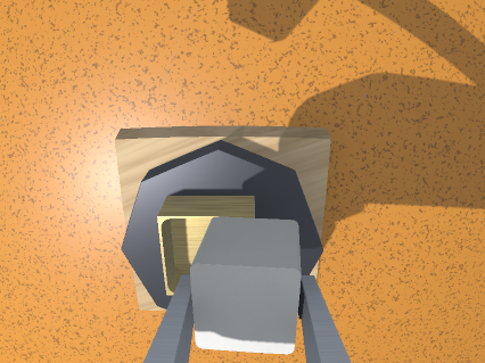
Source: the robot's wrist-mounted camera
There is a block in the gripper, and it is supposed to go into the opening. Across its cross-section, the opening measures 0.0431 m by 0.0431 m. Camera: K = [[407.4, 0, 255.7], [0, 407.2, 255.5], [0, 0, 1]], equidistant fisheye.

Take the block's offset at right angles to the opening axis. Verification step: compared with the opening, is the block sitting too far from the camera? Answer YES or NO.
NO
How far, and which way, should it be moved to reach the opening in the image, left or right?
21.6 mm left
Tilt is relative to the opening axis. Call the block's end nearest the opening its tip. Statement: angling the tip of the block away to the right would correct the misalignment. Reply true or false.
false
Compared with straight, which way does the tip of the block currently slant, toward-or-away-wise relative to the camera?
Away from the camera
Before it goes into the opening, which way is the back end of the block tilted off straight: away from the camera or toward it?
The back end is tilted 3° toward the camera.
